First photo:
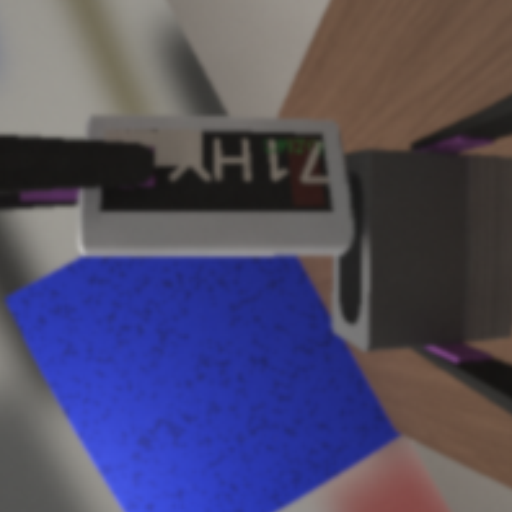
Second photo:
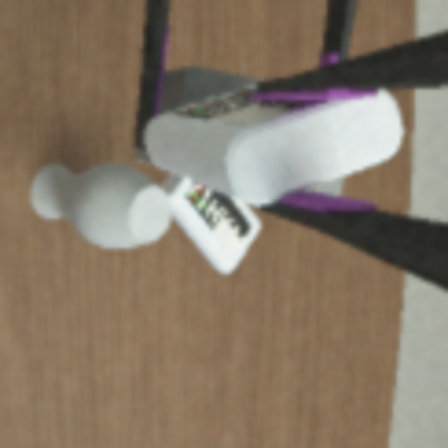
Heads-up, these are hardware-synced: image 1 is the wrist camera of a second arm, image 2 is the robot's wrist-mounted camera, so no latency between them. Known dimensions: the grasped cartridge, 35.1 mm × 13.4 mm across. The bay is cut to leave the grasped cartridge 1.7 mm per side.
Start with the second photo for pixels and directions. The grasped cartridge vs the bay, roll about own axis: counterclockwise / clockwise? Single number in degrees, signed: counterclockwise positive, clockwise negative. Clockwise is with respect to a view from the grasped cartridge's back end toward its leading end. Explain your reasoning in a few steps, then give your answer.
Across its leading end, its midline runs from (205, 104) to (218, 148)
Matched to the bay, that would run from (216, 103) to (208, 149)
So it's rolled about 27° counterclockwise
Answer: +27

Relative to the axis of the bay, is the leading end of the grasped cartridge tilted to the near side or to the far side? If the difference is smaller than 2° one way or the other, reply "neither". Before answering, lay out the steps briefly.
Leading end at (212, 126)
50 mm back along its center line: (292, 140)
If it were straight, that would be at (294, 129)
The difference has a component of 1.3 px to the near side
At about 4.76 px/mm, that's 1.3 / 4.76 = 0.3 mm
Its back end leans asin(0.3 / 50) = 0° that way
Answer: neither

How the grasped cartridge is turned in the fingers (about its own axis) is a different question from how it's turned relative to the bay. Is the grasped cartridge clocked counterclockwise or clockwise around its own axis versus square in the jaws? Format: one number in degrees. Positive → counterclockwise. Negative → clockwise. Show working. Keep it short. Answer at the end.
Across its leading end, its midline runs from (205, 104) to (218, 148)
Square in the fingers, that would run from (212, 103) to (211, 150)
So it's rolled about 18° counterclockwise
Answer: +18

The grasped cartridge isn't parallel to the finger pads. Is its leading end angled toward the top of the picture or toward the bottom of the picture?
up

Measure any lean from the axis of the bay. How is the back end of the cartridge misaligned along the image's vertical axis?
Tilted down

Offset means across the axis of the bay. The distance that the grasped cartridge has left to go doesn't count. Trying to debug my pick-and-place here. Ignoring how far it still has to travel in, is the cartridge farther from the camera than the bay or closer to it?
Closer

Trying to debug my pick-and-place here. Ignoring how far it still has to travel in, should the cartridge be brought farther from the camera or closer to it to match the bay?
Farther
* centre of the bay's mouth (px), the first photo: (350, 247)
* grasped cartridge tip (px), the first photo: (340, 185)
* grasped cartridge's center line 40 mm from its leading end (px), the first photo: (178, 183)
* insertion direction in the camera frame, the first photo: [0.96, 0.00, 0.29]
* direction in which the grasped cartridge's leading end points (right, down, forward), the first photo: [0.97, 0.00, 0.24]
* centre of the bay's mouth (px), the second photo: (266, 133)
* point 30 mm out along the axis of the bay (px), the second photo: (317, 135)
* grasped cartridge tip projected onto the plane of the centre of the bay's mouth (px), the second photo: (209, 126)
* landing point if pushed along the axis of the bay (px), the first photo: (349, 185)
